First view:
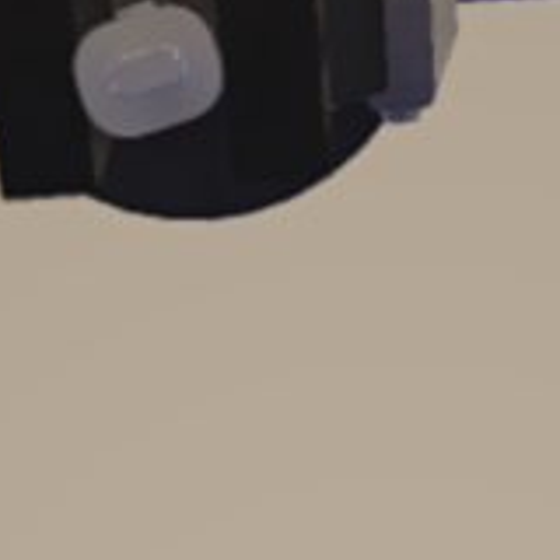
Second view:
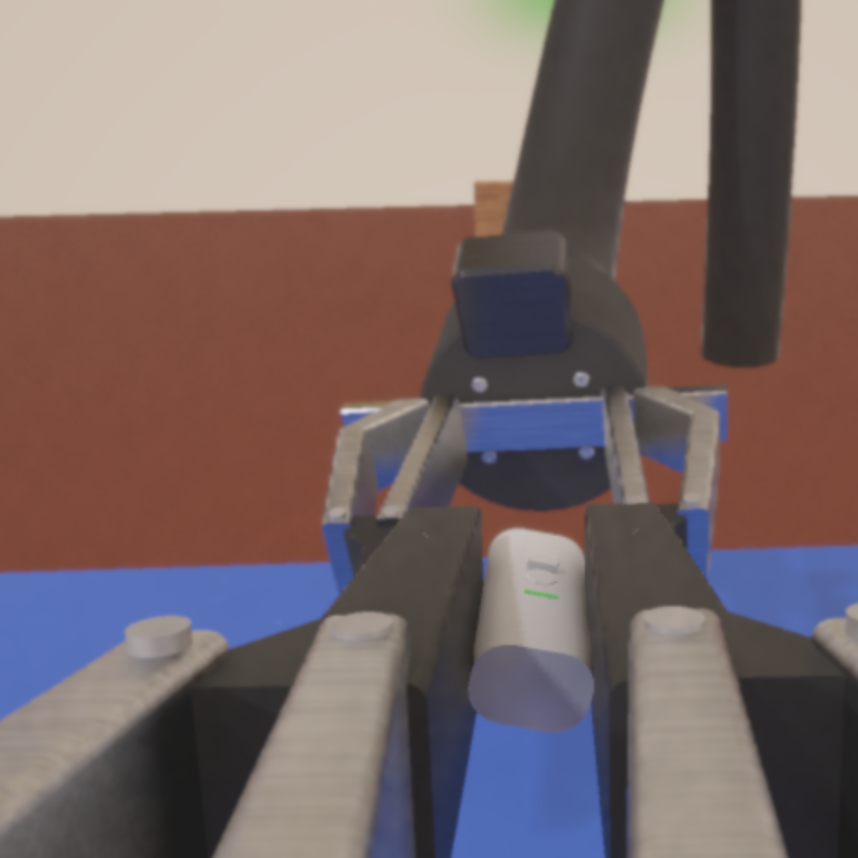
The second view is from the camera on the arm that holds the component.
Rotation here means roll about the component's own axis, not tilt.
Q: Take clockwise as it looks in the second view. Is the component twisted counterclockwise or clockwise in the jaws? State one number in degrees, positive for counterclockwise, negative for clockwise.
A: -13
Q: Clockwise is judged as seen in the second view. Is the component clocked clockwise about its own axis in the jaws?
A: Yes
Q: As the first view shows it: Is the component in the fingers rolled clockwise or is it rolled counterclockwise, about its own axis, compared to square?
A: Counterclockwise
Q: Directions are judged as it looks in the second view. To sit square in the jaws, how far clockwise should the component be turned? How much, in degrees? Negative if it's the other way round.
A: -13
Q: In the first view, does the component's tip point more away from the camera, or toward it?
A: Toward
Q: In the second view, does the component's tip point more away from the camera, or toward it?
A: Away
